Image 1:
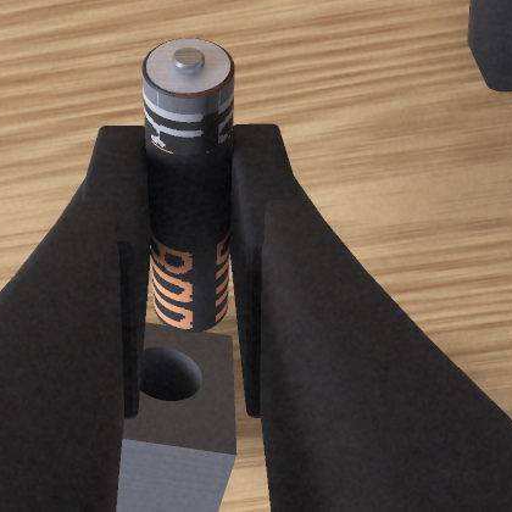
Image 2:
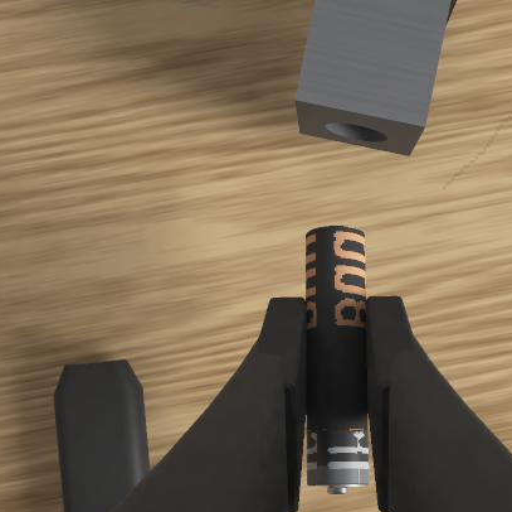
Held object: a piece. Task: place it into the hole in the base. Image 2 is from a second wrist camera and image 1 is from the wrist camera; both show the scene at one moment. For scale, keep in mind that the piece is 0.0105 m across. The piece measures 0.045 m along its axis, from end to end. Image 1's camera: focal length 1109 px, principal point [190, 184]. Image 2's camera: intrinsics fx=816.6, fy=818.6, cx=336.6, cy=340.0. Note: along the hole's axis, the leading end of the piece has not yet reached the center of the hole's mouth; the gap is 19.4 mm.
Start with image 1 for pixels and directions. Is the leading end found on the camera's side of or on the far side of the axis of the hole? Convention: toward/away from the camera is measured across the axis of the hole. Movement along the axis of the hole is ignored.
camera's side
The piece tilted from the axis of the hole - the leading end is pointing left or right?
right
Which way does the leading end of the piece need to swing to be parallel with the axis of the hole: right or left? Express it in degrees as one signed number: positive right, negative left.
-10
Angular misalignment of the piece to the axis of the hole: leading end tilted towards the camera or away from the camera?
away
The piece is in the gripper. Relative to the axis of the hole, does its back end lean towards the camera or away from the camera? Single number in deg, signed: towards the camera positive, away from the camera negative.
14
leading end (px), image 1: [191, 304]
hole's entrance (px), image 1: [165, 373]
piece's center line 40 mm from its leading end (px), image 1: [188, 91]
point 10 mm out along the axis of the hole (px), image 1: [177, 325]
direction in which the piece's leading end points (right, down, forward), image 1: [0.01, 0.69, 0.72]
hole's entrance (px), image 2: [356, 132]
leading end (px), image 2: [335, 233]
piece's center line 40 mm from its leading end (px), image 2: [337, 462]
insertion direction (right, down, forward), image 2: [0.20, -0.98, -0.03]
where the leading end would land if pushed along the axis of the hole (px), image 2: [356, 125]
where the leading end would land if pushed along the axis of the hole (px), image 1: [165, 401]
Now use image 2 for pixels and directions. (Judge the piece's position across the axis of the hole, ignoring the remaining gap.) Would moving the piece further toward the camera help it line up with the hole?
No
